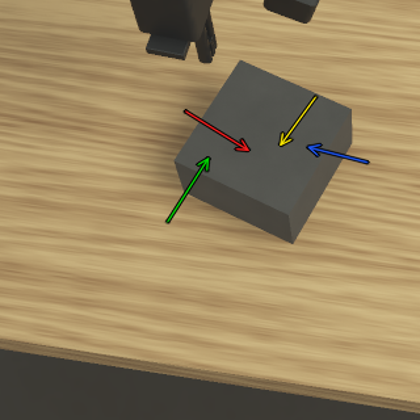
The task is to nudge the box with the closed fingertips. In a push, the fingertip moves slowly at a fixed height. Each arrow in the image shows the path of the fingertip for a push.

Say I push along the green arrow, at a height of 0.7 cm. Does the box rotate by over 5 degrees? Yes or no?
Yes
